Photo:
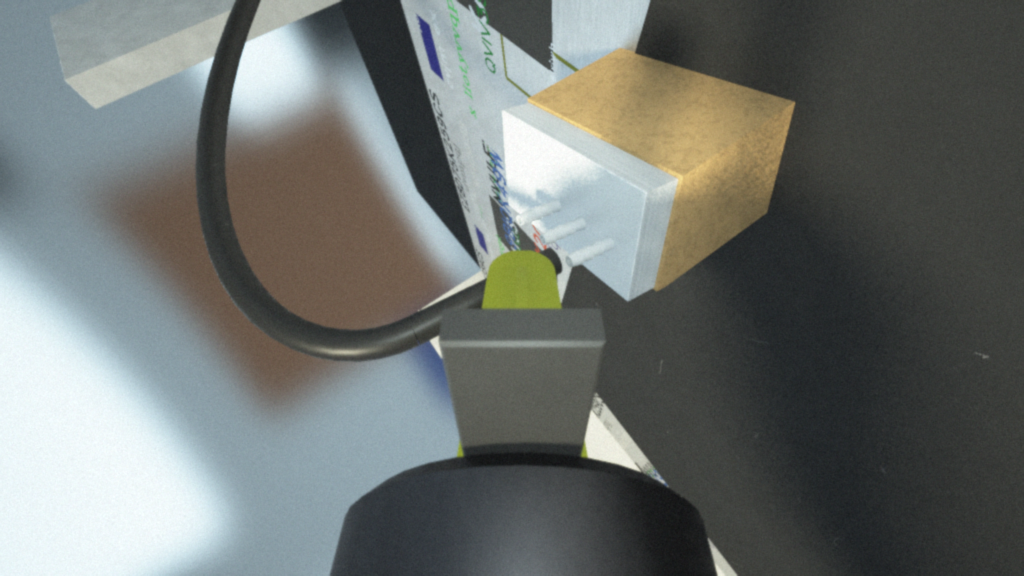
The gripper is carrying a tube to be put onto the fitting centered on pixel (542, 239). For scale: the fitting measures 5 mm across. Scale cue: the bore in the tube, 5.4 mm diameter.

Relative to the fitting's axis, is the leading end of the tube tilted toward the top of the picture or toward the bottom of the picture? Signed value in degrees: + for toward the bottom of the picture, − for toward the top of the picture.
-2.0

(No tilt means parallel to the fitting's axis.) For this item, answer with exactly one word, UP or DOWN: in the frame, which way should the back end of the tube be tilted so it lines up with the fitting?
UP

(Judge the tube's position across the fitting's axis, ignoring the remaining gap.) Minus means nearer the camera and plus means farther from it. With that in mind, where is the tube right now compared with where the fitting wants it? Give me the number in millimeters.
-4.2 mm

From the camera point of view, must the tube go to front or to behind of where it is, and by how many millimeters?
To behind, 4.2 mm

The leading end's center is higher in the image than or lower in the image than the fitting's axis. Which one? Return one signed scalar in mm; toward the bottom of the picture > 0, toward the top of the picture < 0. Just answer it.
8.0

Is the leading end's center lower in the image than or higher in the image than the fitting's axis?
lower

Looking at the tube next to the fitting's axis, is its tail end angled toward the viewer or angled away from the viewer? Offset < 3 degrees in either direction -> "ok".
away
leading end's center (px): [554, 260]
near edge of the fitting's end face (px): [545, 238]
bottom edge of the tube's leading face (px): [561, 273]
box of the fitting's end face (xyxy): [539, 234, 546, 245]
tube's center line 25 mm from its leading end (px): [489, 292]
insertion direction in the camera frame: [0.84, -0.39, 0.37]
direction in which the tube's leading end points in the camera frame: [0.86, -0.43, 0.27]
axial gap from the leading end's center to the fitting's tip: 1.1 mm
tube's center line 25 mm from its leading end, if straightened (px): [490, 289]
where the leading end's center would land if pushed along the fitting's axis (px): [557, 258]
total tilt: 6.3 degrees
